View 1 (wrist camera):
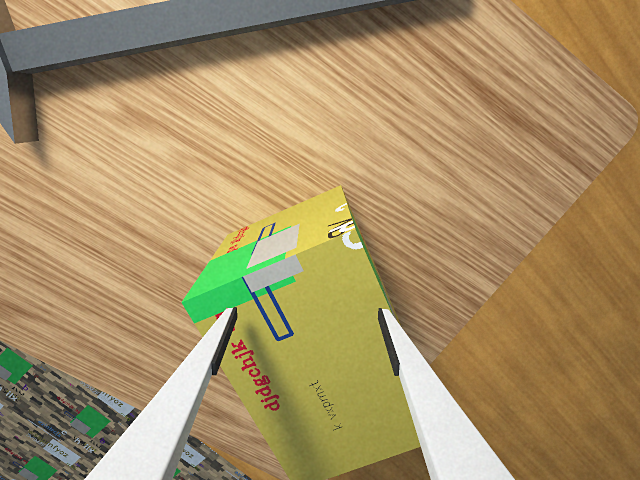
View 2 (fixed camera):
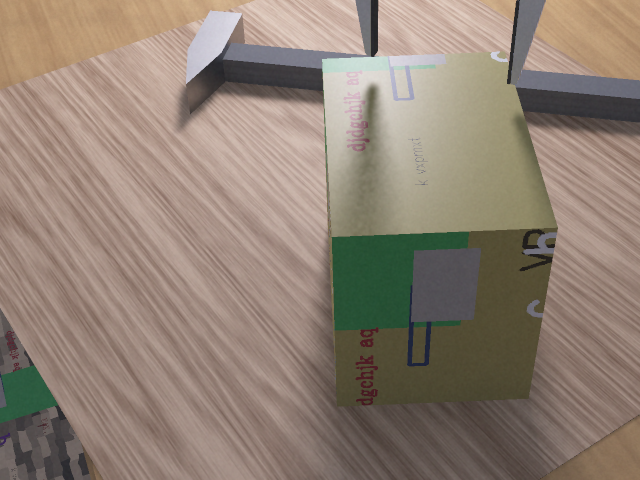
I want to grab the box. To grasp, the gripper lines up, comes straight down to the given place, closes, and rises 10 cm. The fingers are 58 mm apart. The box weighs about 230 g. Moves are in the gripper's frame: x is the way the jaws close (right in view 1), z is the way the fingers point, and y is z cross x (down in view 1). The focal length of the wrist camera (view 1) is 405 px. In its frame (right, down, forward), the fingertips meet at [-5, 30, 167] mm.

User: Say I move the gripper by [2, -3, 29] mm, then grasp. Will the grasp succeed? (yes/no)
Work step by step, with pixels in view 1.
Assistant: Open fingertips: [252, 276] and [373, 277]
Their height above the table: 76 mm
Way in: a finger hits the box at [242, 300].
Answer: no

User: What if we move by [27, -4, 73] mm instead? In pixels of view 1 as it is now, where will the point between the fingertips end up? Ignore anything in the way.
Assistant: [356, 245]

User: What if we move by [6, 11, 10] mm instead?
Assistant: [321, 323]

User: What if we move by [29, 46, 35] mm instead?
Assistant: [363, 358]

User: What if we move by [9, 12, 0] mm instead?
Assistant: [328, 338]

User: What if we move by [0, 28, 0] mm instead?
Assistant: [308, 370]

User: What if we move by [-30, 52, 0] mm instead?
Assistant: [240, 415]

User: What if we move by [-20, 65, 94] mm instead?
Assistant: [280, 330]

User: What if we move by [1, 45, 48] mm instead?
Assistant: [310, 343]
